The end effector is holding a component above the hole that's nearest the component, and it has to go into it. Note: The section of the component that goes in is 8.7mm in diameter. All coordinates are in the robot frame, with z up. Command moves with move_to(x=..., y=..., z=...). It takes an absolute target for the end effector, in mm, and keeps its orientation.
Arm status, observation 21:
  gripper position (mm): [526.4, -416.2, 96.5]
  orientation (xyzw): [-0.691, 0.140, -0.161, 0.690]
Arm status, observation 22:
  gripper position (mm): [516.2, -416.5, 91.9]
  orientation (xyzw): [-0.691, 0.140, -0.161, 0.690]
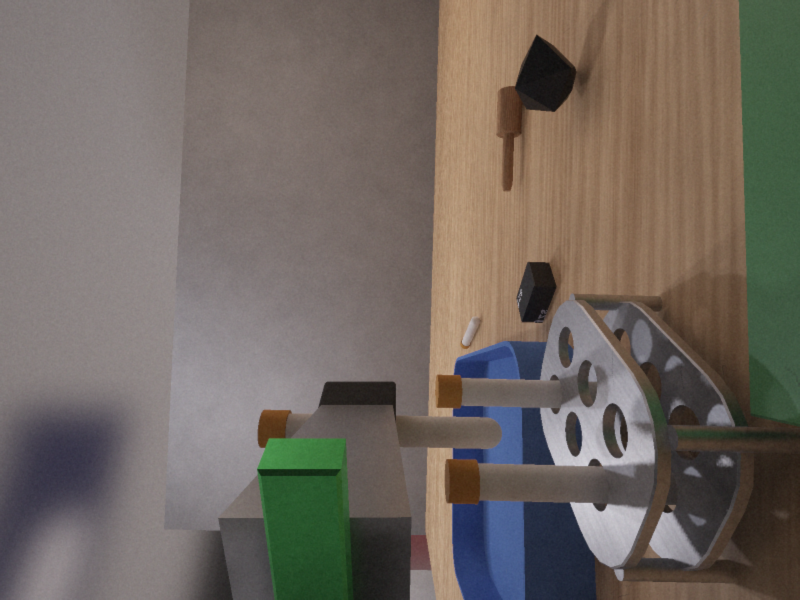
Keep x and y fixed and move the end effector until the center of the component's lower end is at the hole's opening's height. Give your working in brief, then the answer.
Now at [516.2, -416.5, 91.9]
Move by [0.0, 0.0, -20.7]
x: 516.2 + 0.0 = 516.2
y: -416.5 + 0.0 = -416.5
z: 91.9 - 20.7 = 71.2
=> move_to(x=516.2, y=-416.5, z=71.2)

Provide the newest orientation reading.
[-0.691, 0.140, -0.161, 0.690]

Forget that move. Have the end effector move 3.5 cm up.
move_to(x=516.2, y=-416.5, z=126.9)
